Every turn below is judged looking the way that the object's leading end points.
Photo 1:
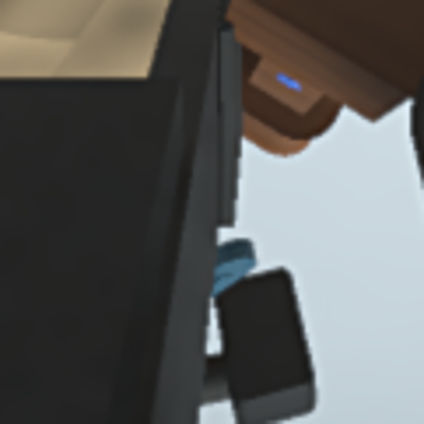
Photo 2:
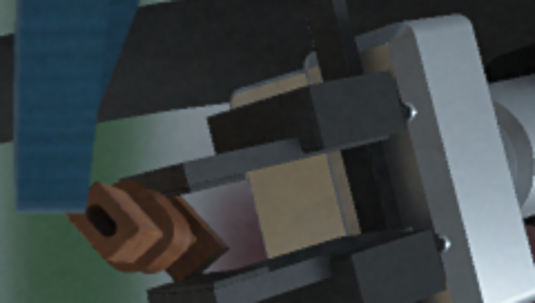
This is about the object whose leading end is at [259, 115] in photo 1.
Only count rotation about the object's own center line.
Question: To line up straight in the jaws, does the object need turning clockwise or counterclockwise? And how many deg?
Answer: counterclockwise, 29.5°
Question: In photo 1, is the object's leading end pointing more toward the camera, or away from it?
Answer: away
